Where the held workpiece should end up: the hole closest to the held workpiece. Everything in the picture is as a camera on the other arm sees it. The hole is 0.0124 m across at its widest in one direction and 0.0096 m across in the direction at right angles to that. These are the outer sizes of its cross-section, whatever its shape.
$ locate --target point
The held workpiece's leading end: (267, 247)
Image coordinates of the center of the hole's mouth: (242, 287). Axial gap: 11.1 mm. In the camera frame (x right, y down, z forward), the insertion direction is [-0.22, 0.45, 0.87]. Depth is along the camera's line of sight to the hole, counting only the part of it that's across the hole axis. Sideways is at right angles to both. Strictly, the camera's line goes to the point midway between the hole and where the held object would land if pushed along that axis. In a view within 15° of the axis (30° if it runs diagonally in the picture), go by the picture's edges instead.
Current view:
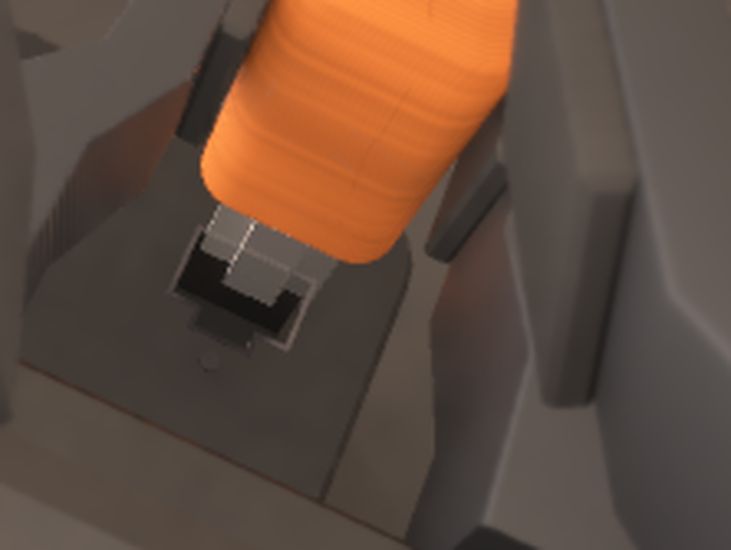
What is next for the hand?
It's lined up and straight, so guide it straight in.
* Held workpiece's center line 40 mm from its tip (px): (387, 39)
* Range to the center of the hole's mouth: 17.6 cm
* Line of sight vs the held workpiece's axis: 27 degrees
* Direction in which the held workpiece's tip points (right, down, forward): [-0.22, 0.45, 0.87]
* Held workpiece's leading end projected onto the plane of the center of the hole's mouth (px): (242, 290)
